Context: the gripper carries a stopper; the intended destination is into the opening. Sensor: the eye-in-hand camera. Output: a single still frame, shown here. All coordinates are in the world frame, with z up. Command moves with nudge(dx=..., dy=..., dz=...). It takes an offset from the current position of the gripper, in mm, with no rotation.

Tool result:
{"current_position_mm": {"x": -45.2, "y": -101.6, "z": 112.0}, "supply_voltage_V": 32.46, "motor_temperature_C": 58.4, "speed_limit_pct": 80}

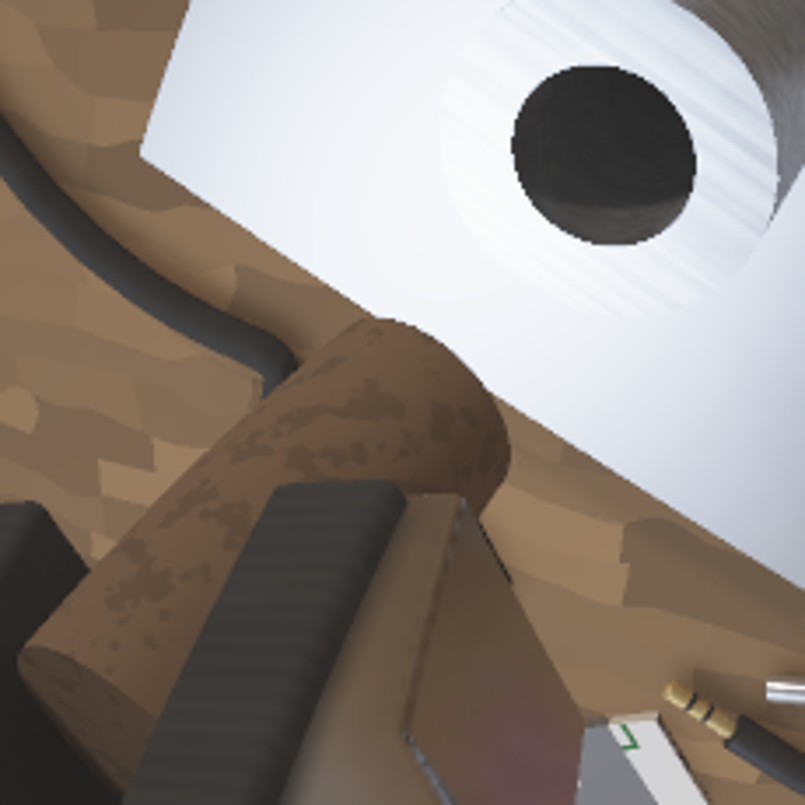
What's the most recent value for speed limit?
80%
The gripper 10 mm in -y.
nudge(dx=0.0, dy=-10.0, dz=0.0)
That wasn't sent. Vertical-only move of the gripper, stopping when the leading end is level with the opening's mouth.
nudge(dx=0.0, dy=0.0, dz=-34.7)
